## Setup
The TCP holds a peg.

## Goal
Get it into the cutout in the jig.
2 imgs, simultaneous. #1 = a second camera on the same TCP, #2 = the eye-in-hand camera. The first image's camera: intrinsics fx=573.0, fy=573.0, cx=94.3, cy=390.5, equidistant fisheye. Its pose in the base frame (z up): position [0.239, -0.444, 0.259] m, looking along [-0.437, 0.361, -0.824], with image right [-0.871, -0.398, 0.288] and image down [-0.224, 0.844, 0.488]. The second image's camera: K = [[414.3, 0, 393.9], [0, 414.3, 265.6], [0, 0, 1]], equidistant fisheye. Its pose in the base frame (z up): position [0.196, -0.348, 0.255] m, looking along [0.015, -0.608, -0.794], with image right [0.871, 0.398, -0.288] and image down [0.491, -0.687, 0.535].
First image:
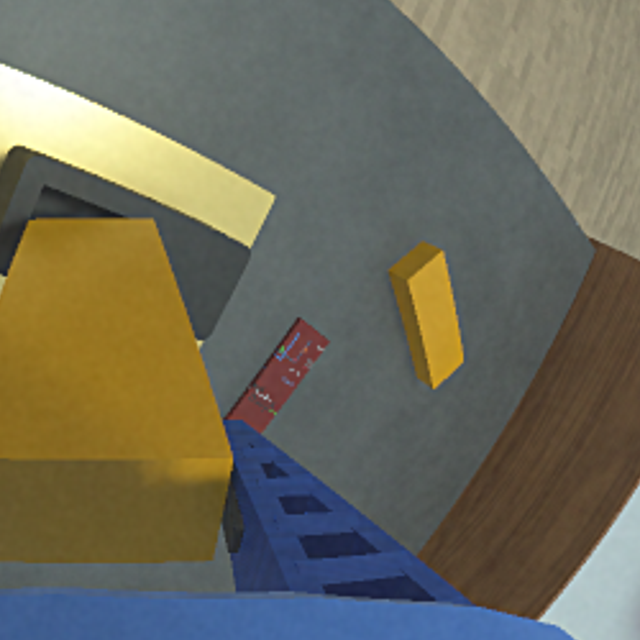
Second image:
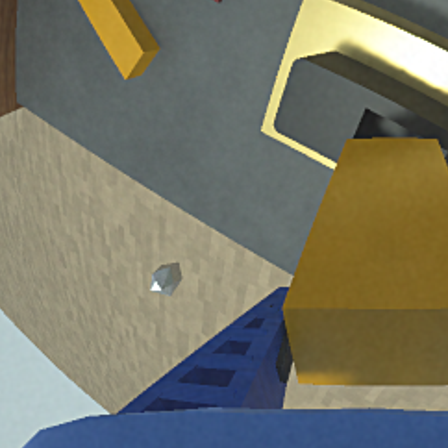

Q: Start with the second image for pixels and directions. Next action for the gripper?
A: Tilt the peg's back end 17° left, pivoting on its tip. Turn it 25° clockwise, as seen from its back end. Shift the peg 0.0020 m left. Then push it straight in.
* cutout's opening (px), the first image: [86, 240]
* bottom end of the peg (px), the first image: [91, 250]
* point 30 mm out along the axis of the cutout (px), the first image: [117, 268]
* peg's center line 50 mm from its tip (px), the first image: [90, 322]
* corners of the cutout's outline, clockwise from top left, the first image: [43, 184], [154, 228], [125, 291], [15, 253]
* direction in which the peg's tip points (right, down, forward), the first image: [0.00, -0.53, 0.85]
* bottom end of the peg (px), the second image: [392, 160]
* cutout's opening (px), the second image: [395, 151]
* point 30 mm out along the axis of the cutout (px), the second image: [372, 175]
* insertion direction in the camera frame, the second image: [0.29, -0.54, 0.79]
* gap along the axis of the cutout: 0.0120 m
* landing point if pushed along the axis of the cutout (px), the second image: [400, 152]
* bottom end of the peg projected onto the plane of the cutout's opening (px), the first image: [80, 239]
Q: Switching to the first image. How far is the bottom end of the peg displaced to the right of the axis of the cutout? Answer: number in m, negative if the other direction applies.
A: -0.0020
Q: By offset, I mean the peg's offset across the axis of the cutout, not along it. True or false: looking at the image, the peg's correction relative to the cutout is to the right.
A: True
